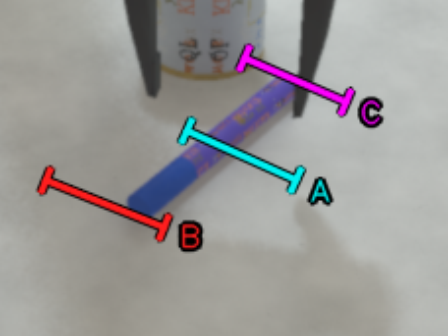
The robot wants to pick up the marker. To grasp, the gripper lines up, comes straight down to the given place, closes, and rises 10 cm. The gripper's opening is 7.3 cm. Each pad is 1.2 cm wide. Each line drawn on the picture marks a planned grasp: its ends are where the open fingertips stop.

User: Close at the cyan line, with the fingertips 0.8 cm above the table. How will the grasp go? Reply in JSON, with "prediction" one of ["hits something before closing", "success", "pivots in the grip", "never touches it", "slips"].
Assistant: {"prediction": "success"}
